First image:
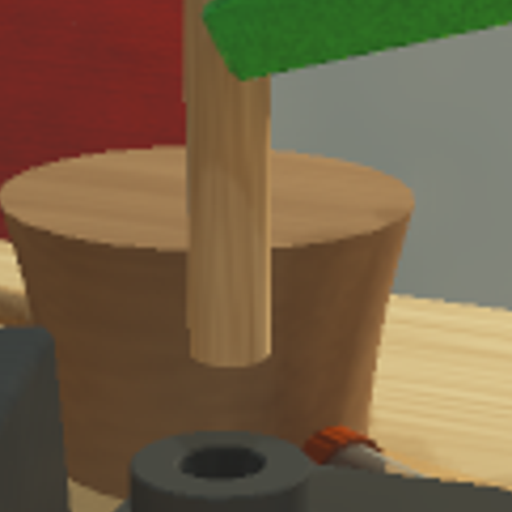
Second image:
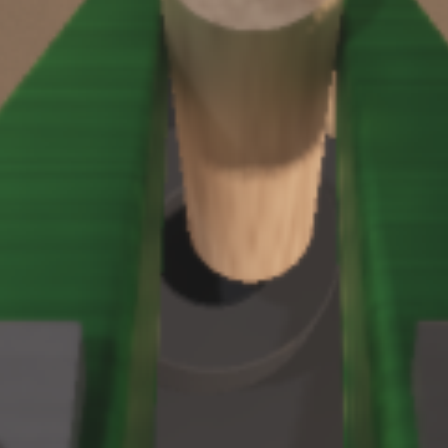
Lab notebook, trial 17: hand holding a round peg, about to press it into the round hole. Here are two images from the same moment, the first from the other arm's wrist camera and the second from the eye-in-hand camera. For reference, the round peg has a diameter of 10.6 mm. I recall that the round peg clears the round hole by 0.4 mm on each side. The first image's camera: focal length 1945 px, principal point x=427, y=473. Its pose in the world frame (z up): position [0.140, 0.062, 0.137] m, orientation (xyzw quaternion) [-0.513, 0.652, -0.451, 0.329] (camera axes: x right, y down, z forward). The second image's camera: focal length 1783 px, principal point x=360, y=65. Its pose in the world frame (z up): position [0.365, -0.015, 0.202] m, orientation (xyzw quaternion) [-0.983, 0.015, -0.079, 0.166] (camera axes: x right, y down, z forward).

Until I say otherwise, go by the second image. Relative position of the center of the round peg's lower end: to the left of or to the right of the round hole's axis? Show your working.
Leading end at x=250, y=220, round hole at x=213, y=242
Gap along the axis ≈ 14.7 mm
Pushed straight in, it lands at x=236, y=259
Its miss has a component of 23.2 px to the right
Scale that way ≈ 10.8 px/mm
Offset = 23.2 / 10.8 = 2.1 mm
Final answer: Right
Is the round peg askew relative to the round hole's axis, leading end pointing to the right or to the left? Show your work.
Leading end at x=250, y=220
30 mm back along its center line: x=251, y=106
If it were straight, that would be at x=291, y=113
The difference has a component of 39.5 px to the left
At about 14.41 px/mm, that's 39.5 / 14.41 = 2.7 mm
Its upper end leans asin(2.7 / 30) = 5° that way, so its leading end points to the right
Final answer: Right
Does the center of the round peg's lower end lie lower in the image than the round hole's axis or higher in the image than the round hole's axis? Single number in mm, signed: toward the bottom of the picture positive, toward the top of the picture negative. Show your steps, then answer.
Leading end at x=250, y=220, round hole at x=213, y=242
Gap along the axis ≈ 14.7 mm
Pushed straight in, it lands at x=236, y=259
Its miss has a component of 16.5 px toward the bottom of the picture
Scale that way ≈ 10.56 px/mm
Offset = 16.5 / 10.56 = 1.6 mm
Final answer: 1.6
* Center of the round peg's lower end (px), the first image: x=230, y=350
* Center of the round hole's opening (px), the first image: x=220, y=461
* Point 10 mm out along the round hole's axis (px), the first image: x=220, y=390
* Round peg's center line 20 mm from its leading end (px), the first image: x=229, y=204
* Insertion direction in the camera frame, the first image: [-0.03, 0.93, 0.38]
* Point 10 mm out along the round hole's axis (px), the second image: x=221, y=215
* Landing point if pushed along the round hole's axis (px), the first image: x=230, y=455
